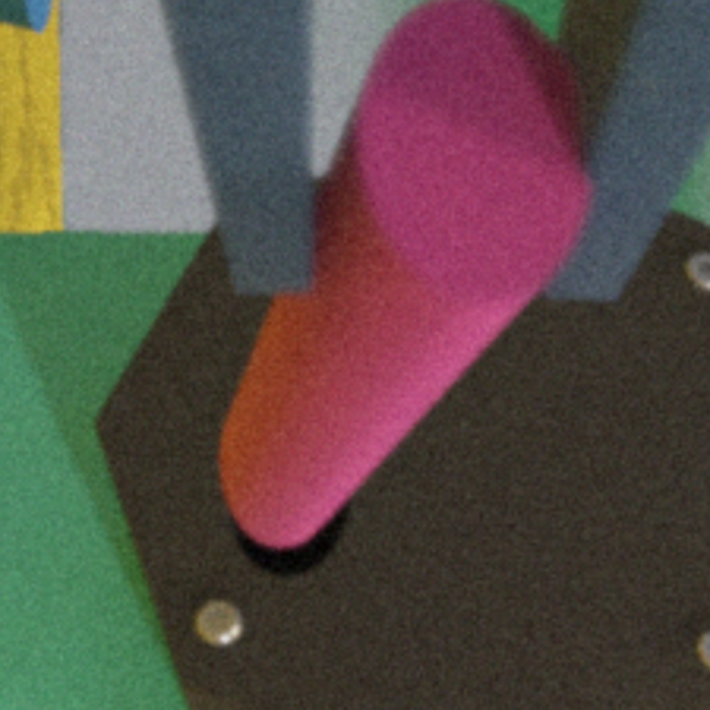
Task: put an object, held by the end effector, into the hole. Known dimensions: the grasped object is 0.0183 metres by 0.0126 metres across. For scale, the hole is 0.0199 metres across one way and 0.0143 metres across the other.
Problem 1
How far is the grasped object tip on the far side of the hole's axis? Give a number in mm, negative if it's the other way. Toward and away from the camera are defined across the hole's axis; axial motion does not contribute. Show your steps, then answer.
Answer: Tip at [281, 459], hole at [289, 497]
Gap along the axis ≈ 20.6 mm
Pushed straight in, it lands at [288, 535]
Its miss has a component of 37.8 px closer to the camera
Scale that way ≈ 7.9 px/mm
Offset = 37.8 / 7.9 = 4.8 mm
Answer: -4.8
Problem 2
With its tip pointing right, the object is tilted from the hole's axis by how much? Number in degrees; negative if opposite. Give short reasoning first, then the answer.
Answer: Tip at [281, 459]
50 mm back along its center line: [368, 315]
If it were straight, that would be at [252, 177]
The difference has a component of 100.7 px right
At about 13.77 px/mm, that's 100.7 / 13.77 = 7.3 mm
Its tail end leans asin(7.3 / 50) = 8° that way, so its tip points left
Answer: -8
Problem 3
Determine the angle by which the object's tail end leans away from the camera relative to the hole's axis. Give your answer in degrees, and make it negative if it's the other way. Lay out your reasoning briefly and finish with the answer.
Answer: Tip at [281, 459]
50 mm back along its center line: [368, 315]
If it were straight, that would be at [252, 177]
The difference has a component of 134.2 px closer to the camera
At about 11.31 px/mm, that's 134.2 / 11.31 = 11.9 mm
Its tail end leans asin(11.9 / 50) = 14° that way, so its tip points farther from the camera
Answer: -14
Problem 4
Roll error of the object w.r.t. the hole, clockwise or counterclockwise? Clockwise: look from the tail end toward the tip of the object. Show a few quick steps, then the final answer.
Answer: Across its tip, its midline runs from [220, 457] to [341, 462]
Matched to the hole, that would run from [220, 453] to [340, 465]
So it's rolled about 3° counterclockwise
Answer: Counterclockwise
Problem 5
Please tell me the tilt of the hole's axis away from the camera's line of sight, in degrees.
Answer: 24
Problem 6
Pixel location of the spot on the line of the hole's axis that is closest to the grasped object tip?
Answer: [281, 418]
